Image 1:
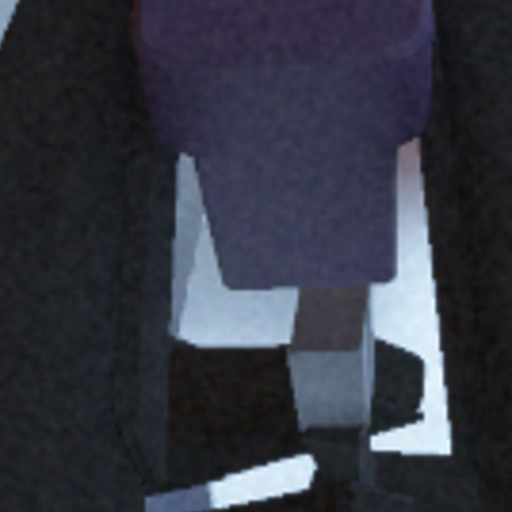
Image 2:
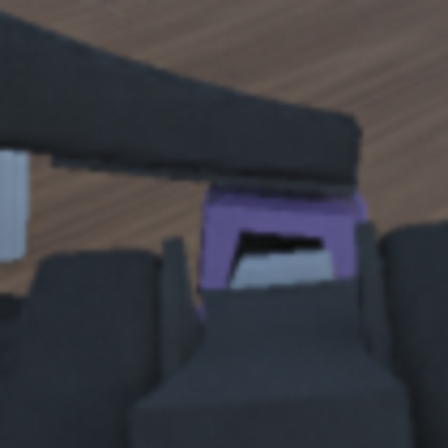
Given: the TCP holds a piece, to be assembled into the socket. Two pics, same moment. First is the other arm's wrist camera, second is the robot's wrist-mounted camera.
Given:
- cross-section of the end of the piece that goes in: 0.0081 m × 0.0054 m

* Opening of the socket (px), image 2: (278, 270)
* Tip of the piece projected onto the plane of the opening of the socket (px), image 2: (291, 261)
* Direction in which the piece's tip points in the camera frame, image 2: [-0.03, 0.16, 0.99]
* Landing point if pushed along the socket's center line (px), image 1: (319, 178)
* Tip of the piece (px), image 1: (331, 311)
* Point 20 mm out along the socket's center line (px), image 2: (273, 299)
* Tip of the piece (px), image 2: (289, 289)
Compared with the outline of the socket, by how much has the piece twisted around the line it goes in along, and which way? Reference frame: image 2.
Anticlockwise, 10°.
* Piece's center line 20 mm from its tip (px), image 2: (285, 329)
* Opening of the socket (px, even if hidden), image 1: (306, 194)
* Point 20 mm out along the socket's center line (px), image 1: (320, 323)
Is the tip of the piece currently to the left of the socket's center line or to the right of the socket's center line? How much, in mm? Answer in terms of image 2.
1 mm right
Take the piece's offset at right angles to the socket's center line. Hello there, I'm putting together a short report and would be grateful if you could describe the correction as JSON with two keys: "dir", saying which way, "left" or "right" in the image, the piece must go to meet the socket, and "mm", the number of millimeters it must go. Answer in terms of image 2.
{"dir": "left", "mm": 1}
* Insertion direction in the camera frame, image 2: [-0.03, 0.16, 0.99]
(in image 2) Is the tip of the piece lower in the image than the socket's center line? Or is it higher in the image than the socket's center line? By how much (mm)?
1 mm higher
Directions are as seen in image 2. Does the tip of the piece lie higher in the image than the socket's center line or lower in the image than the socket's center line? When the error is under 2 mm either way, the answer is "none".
none
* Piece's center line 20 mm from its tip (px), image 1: (339, 402)
